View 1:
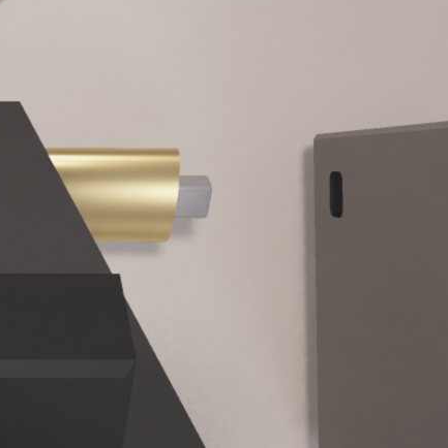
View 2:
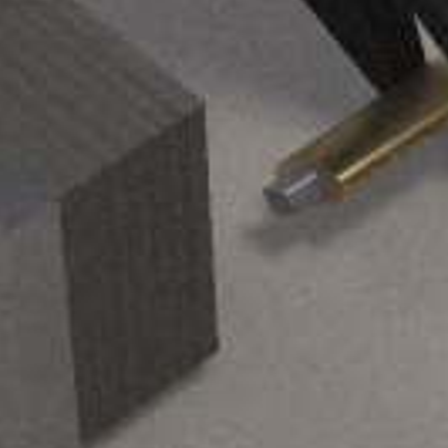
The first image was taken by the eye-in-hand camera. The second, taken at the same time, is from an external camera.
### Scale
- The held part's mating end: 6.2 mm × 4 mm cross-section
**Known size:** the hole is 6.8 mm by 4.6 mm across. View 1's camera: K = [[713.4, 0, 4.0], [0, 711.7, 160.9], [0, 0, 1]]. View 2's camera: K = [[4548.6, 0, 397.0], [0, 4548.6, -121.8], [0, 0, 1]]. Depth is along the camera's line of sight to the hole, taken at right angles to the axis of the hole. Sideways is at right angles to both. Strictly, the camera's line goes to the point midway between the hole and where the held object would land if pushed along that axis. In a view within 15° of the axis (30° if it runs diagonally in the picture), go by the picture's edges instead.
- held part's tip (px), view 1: [206, 196]
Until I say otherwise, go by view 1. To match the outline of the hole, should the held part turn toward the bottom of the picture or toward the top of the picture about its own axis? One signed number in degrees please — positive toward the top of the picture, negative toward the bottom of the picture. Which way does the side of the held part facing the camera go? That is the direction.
+33
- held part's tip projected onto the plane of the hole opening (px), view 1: [329, 195]
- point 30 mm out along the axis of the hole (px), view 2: [344, 146]
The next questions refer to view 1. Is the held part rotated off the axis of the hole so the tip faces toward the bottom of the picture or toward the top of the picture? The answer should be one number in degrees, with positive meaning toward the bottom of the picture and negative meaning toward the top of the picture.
+1
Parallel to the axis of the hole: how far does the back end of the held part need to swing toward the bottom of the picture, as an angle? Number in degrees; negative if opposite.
+1
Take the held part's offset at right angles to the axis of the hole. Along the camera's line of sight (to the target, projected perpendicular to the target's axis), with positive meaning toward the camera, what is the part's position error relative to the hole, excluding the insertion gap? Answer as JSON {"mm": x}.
{"mm": -2.4}
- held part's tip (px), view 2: [278, 202]
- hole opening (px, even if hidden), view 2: [172, 262]
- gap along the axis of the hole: 18.4 mm
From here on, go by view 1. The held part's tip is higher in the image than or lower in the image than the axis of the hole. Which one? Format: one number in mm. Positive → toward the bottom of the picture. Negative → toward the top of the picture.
+0.1
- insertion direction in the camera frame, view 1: [1.00, -0.02, -0.04]
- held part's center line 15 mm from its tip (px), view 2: [364, 145]
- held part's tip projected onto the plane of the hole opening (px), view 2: [172, 274]
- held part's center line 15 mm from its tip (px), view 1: [108, 196]
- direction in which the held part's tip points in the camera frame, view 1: [1.00, 0.01, -0.01]
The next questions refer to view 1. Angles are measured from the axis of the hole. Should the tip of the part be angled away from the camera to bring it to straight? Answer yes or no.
no
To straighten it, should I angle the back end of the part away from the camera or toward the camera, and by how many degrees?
Away from the camera, 2 degrees
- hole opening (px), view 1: [335, 194]
